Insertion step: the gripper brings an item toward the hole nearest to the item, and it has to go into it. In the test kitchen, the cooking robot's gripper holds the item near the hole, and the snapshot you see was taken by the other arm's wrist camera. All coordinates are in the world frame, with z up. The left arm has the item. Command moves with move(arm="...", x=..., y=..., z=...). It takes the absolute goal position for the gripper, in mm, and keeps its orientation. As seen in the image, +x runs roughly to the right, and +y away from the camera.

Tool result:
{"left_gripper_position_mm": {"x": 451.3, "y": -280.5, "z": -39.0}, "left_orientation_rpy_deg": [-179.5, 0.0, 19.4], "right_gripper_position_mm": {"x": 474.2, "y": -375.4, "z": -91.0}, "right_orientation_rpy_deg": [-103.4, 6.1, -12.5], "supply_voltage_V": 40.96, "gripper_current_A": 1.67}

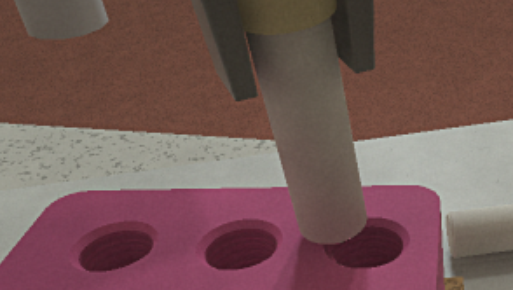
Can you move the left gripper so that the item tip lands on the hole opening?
move(arm="left", x=459.4, y=-286.3, z=-41.5)
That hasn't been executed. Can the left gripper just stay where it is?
move(arm="left", x=451.3, y=-280.5, z=-39.0)
